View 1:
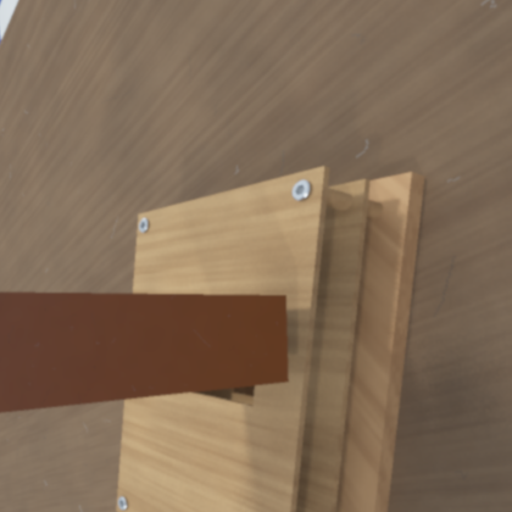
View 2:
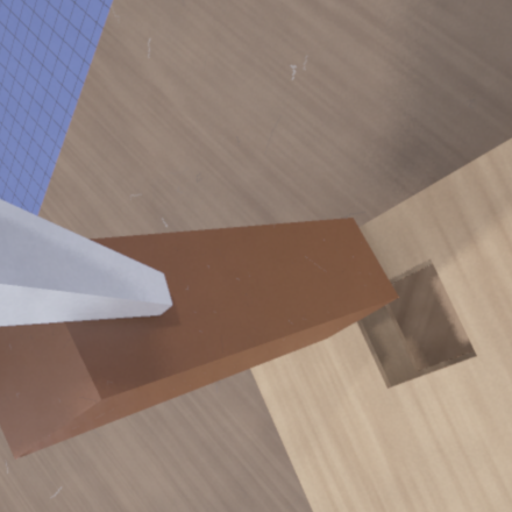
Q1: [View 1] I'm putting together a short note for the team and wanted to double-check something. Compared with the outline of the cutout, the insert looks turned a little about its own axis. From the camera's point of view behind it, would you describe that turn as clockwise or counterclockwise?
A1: Counterclockwise
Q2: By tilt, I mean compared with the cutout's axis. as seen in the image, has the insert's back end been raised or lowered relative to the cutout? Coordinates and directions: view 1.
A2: it's been lowered.
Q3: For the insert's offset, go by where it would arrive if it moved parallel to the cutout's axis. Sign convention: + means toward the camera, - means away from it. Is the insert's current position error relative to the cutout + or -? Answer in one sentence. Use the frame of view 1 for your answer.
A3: The error is +.
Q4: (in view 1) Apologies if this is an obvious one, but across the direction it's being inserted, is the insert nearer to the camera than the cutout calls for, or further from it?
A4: nearer
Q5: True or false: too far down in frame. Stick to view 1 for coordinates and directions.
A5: False
